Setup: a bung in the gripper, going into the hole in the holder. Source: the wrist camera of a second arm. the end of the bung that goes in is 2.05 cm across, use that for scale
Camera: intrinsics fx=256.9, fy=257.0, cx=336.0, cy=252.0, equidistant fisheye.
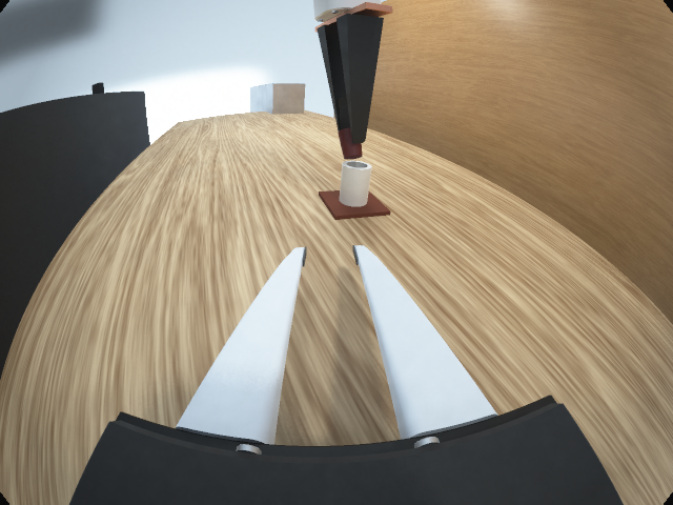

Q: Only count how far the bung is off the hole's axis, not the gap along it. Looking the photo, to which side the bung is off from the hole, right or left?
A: Left

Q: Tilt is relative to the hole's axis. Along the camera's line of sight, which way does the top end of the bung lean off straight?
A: Away from the camera

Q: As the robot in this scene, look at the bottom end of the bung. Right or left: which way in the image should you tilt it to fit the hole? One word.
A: left

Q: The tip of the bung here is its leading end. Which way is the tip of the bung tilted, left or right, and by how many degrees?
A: Right, 15 degrees
